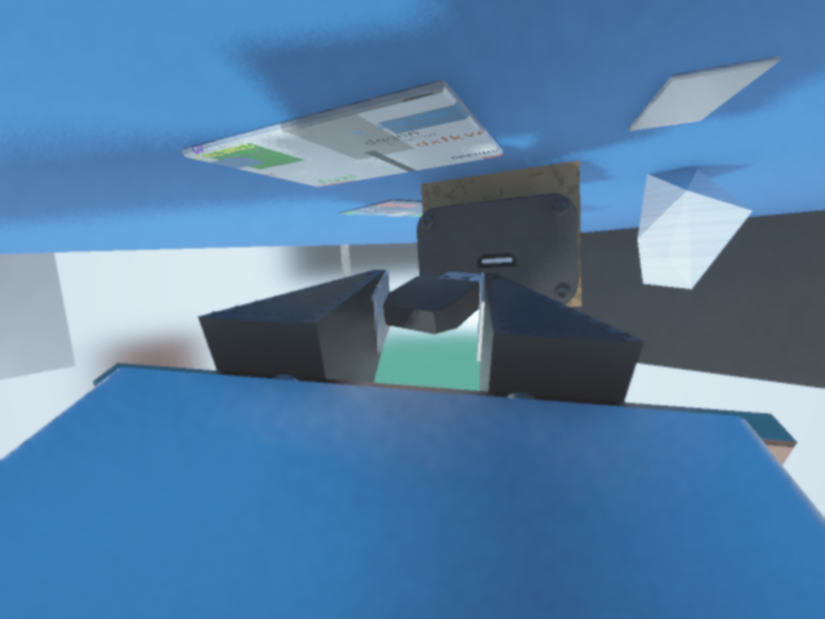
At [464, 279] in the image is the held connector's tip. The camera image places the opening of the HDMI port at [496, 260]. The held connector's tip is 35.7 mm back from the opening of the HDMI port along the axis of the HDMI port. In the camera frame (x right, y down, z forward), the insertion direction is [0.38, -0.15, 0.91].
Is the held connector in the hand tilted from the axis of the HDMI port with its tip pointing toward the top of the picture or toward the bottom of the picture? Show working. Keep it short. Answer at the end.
Tip at [464, 279]
20 mm back along its center line: [427, 305]
If it were straight, that would be at [443, 285]
The difference has a component of 21.5 px toward the bottom of the picture
At about 3.9 px/mm, that's 21.5 / 3.9 = 5.5 mm
Its back end leans asin(5.5 / 20) = 16° that way, so its tip points toward the top of the picture
=> up

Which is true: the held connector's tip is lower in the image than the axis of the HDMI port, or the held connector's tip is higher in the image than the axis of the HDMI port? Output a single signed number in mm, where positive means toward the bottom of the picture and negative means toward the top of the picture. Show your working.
Tip at [464, 279], HDMI port at [496, 260]
Gap along the axis ≈ 35.7 mm
Pushed straight in, it lands at [488, 272]
Its miss has a component of 12.0 px toward the bottom of the picture
Scale that way ≈ 2.64 px/mm
Offset = 12.0 / 2.64 = 4.5 mm
=> 4.5

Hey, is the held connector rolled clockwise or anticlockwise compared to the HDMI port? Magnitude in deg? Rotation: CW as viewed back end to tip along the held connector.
clockwise, 4°

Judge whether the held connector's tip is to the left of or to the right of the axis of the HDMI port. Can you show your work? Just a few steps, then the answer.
Tip at [464, 279], HDMI port at [496, 260]
Gap along the axis ≈ 35.7 mm
Pushed straight in, it lands at [488, 272]
Its miss has a component of 7.6 px to the left
Scale that way ≈ 2.64 px/mm
Offset = 7.6 / 2.64 = 2.9 mm
=> left

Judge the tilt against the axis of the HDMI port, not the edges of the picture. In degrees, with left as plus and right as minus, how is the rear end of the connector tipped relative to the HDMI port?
+14°

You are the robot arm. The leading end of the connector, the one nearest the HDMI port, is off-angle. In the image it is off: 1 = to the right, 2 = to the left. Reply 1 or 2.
1
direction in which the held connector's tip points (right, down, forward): [0.58, -0.40, 0.71]
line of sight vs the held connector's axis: 36°
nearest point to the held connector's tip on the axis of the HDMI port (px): [474, 264]
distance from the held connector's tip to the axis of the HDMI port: 5.4 mm
